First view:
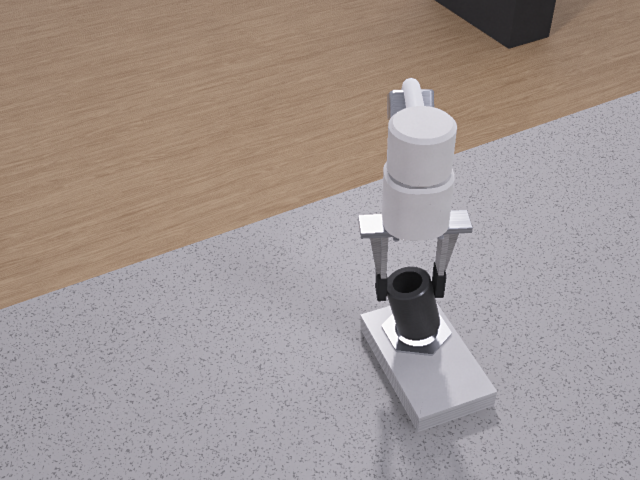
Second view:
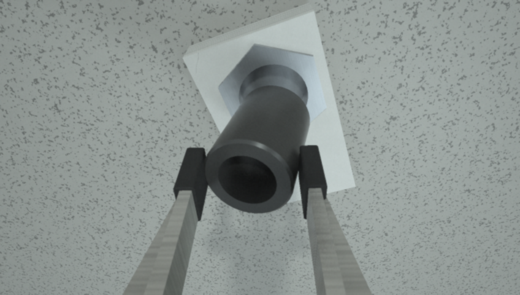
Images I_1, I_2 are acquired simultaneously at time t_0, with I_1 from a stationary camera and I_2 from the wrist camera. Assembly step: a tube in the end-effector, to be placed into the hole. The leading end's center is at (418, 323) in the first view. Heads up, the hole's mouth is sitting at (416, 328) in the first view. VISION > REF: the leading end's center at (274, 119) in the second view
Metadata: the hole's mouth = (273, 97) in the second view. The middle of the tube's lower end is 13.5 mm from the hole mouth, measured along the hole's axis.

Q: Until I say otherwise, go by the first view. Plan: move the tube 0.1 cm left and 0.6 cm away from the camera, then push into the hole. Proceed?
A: No. Swing the tube's tail end 14° right, pivoting on its leading end. Then make that move, and guide it straight in.
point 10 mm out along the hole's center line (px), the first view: (417, 321)
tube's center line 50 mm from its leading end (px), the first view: (408, 284)
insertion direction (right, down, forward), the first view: [0.02, 0.74, 0.67]
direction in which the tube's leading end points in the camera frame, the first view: [0.26, 0.73, 0.64]
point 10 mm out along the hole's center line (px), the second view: (273, 106)
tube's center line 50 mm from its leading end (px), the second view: (249, 176)
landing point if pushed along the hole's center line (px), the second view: (273, 107)
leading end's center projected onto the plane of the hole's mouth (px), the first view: (417, 333)
